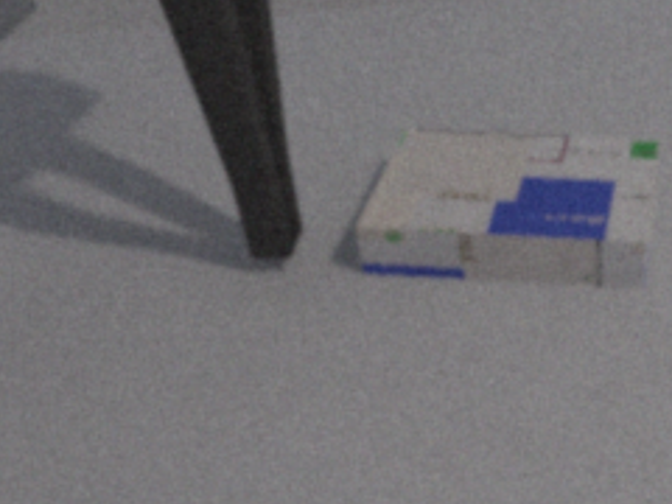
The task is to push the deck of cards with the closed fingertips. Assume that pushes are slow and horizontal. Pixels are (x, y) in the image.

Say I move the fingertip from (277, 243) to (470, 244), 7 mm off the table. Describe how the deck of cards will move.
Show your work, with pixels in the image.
In the image, it goes mostly right.
The center of mass is at (518, 203). Projected to the push's height, it's at (518, 208).
The push's line passes below the center of mass.
Pushing right, below the center of mass, turns it counterclockwise.
Answer: It slides, and turns counterclockwise by about 20° (seen from above).
